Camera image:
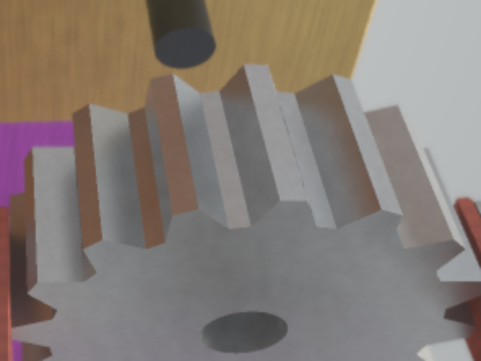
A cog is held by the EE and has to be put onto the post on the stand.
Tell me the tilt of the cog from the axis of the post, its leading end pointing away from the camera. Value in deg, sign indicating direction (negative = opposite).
0

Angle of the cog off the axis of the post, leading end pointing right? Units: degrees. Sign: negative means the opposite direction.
0
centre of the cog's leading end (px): (216, 201)
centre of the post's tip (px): (185, 48)
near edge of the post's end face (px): (180, 28)
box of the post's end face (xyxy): [154, 28, 215, 68]
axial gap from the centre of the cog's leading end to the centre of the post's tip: 24.3 mm
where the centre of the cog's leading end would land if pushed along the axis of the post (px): (185, 49)
